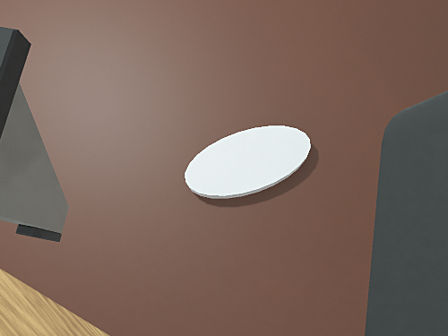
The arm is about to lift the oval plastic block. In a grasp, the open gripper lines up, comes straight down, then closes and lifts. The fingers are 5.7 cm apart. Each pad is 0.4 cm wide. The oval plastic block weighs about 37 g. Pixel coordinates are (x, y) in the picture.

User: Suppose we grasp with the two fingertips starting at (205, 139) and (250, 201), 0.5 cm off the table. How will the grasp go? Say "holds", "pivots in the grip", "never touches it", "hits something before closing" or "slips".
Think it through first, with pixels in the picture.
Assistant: Way in: clear.
The fingers overlap it by 0.8 cm from their tips.
Width at the pads: 4.3 cm
Once gripped, the pads press on it about 10° from head-on.
Weight: about 37 g
Center of mass: (248, 162), 1.6 cm horizontally from the middle of where it's gripped
The pads can hold that.
Answer: holds
